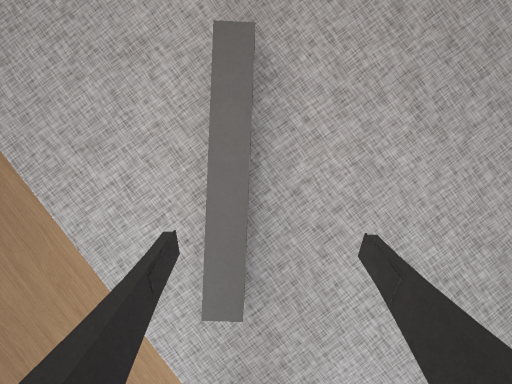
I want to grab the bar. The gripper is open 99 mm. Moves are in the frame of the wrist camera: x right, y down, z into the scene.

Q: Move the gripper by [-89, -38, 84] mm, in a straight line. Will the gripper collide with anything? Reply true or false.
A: true

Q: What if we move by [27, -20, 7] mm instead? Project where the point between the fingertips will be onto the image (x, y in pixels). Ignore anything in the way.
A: [316, 204]

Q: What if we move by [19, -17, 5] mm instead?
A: [302, 211]
